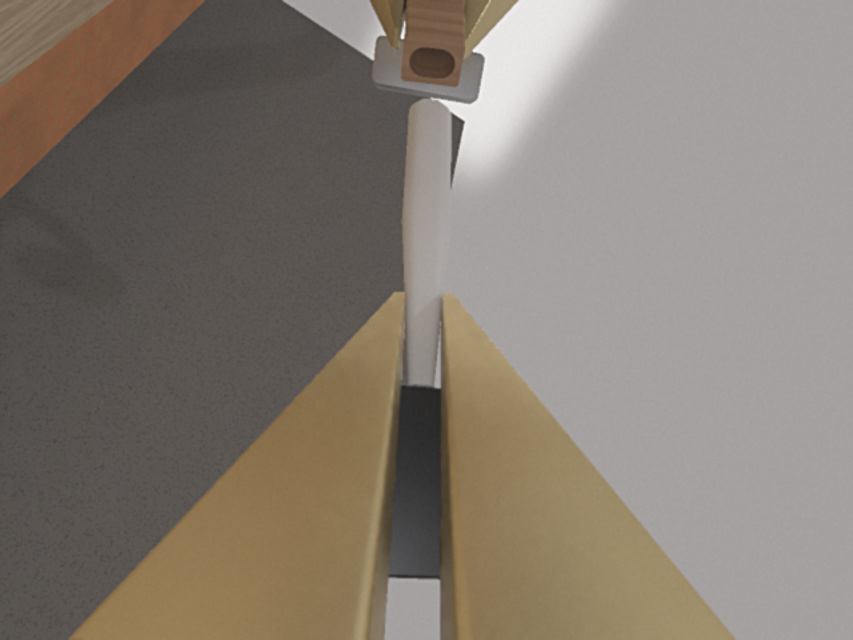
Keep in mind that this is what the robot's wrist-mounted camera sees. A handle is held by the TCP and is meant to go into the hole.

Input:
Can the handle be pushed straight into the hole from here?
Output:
Yes. It's lined up and straight, so guide it straight in.
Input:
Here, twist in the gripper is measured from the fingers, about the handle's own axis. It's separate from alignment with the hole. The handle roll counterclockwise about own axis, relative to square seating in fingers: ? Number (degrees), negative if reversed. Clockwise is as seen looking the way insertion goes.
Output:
-5
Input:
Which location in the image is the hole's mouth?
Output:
(432,63)
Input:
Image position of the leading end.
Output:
(430,105)
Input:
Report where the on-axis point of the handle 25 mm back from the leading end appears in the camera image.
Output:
(428,160)
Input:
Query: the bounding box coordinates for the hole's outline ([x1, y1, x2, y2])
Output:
[409, 47, 455, 78]
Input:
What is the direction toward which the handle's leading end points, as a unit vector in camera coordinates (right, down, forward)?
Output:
[0.03, -0.88, 0.48]
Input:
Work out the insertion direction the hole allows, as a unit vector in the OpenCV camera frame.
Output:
[0.03, -0.87, 0.48]
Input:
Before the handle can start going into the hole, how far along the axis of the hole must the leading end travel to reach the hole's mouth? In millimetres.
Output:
22.8 mm
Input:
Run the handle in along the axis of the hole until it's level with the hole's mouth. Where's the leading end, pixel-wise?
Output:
(431,63)
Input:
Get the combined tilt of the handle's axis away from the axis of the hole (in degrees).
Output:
0
